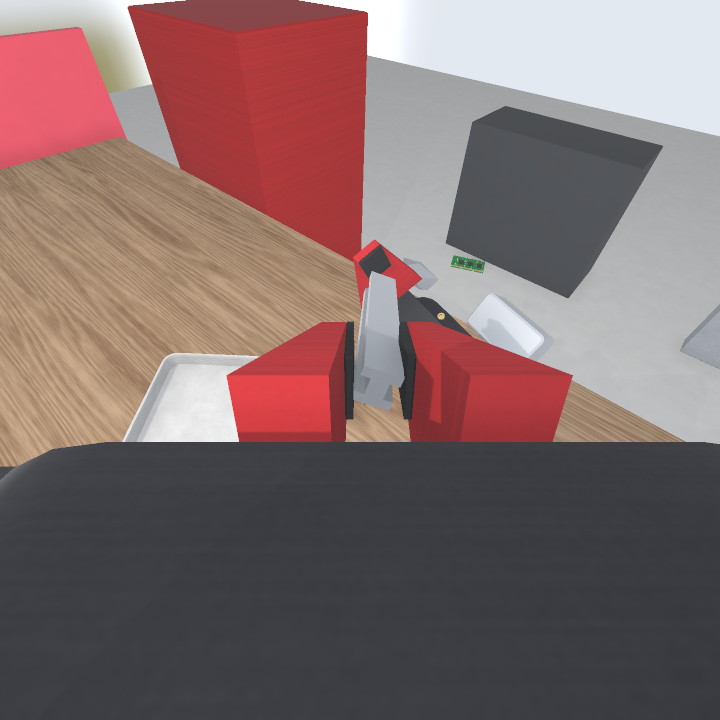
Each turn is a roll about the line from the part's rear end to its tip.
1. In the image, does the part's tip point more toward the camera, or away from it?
Away
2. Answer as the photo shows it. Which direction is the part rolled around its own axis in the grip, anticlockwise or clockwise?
Clockwise
